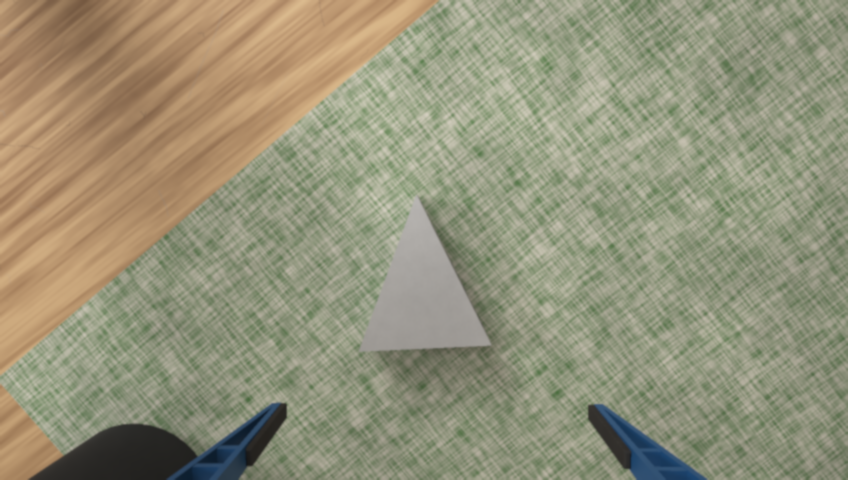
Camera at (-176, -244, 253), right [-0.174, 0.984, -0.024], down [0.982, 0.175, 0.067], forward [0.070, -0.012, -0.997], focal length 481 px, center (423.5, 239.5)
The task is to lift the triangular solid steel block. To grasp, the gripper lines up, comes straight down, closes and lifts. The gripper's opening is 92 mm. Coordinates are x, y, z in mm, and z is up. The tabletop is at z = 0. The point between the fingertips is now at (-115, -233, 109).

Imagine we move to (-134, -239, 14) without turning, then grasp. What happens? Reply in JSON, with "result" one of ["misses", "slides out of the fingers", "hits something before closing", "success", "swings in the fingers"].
{"result": "success"}
